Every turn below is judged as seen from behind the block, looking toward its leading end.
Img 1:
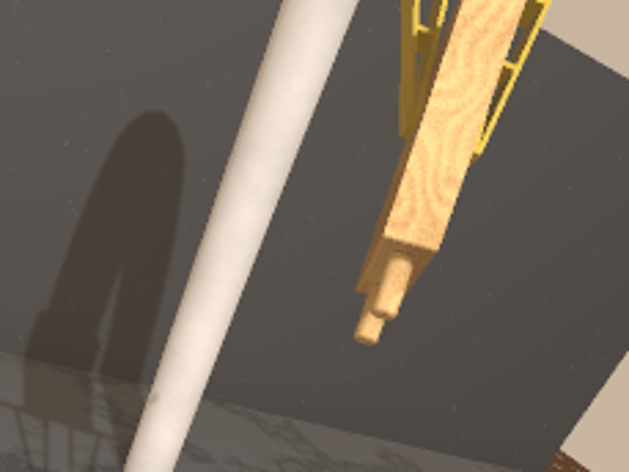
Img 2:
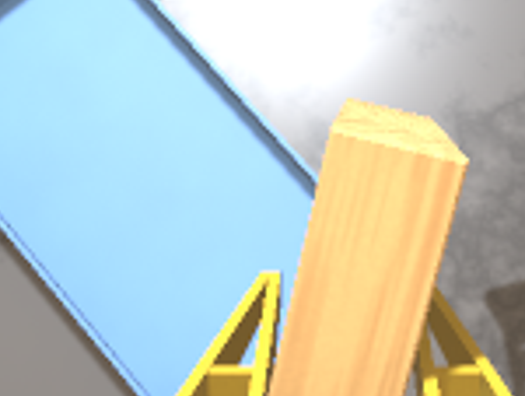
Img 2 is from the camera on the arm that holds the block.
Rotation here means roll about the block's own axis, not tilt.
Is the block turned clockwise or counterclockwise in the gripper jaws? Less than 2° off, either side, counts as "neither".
Clockwise
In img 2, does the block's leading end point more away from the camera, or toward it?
Away
